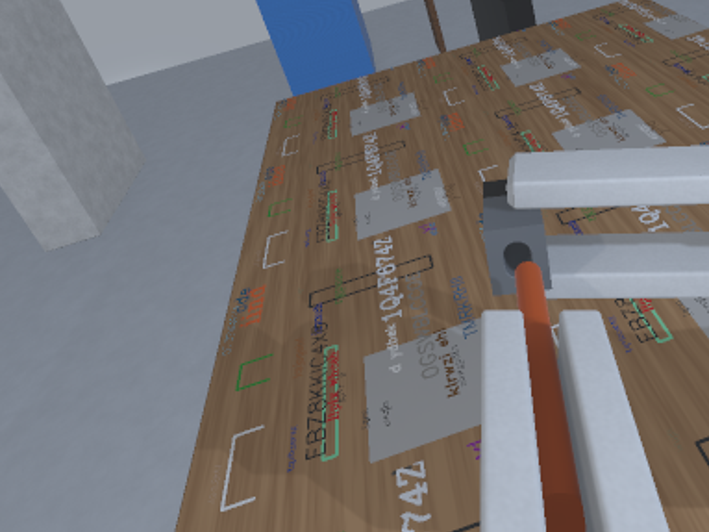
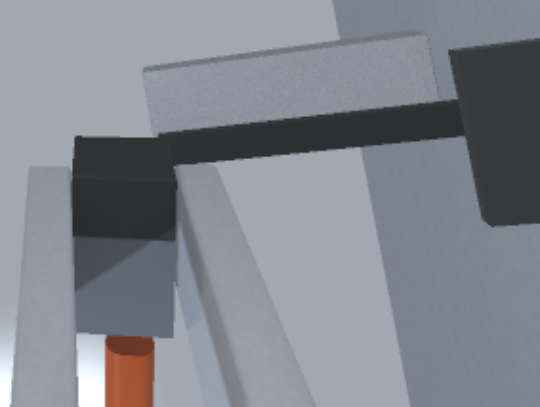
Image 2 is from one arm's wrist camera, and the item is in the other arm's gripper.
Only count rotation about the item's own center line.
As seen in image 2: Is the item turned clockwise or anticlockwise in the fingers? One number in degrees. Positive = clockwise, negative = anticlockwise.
8

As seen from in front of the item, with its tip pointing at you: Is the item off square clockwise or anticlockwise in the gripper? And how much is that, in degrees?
8° clockwise
